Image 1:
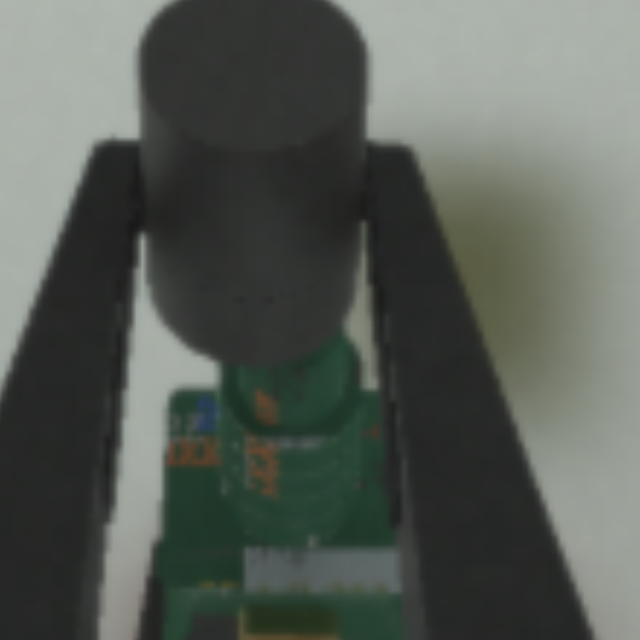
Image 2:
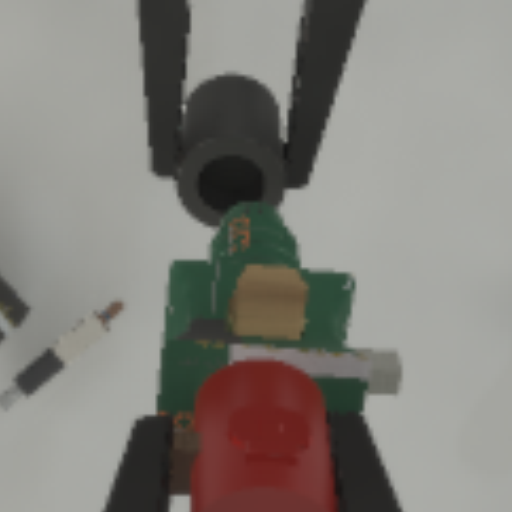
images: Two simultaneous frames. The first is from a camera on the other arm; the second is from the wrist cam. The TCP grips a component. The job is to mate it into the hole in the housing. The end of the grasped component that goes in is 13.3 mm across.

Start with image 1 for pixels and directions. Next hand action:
Move the component 4.8 mm to the left and 2.6 mm nearer to the camera. Then push it straight in.
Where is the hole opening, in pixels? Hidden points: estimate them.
(252, 269)
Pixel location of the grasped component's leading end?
(292, 318)
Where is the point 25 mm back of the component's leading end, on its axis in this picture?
(289, 448)
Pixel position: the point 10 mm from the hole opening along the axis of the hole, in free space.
(252, 327)
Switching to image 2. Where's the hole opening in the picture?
(231, 185)
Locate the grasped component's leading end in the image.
(252, 226)
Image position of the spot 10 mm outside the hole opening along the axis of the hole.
(231, 209)
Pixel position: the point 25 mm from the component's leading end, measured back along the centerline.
(255, 299)
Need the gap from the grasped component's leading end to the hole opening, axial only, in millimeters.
11.9
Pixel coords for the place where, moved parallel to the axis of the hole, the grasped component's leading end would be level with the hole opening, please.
(251, 196)
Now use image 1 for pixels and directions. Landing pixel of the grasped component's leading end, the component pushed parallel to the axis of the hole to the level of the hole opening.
(293, 251)
